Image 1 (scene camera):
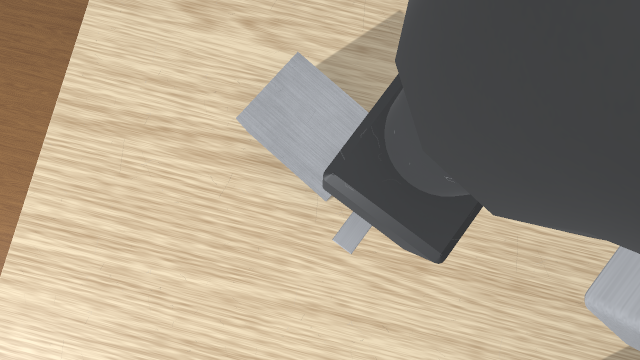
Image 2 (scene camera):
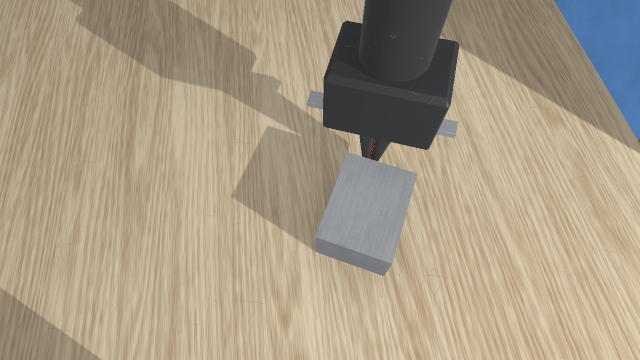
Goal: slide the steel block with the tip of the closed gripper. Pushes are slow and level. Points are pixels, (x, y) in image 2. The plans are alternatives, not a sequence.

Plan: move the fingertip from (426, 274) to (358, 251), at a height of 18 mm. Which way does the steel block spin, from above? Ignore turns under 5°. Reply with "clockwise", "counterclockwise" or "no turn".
clockwise

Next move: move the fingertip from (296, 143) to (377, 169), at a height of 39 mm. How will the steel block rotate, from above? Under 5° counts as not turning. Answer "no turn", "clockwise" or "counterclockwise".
clockwise

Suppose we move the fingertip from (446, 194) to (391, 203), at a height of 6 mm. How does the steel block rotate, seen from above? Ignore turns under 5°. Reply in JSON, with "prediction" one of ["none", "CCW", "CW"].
{"prediction": "CCW"}

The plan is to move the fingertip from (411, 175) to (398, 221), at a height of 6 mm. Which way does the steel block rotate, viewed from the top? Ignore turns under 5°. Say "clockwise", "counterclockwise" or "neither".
clockwise

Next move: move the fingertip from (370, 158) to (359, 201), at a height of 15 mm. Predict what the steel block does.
It slides, and turns counterclockwise by about 10° (seen from above).

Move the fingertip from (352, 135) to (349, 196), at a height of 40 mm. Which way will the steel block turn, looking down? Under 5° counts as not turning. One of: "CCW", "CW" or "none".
CCW

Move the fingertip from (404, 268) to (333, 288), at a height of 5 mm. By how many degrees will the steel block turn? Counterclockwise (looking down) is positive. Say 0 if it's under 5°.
-36

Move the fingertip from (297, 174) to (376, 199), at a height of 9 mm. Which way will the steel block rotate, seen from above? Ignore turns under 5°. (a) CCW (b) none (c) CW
c

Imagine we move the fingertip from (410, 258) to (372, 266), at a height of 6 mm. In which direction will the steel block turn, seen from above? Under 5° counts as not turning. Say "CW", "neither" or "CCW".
CW
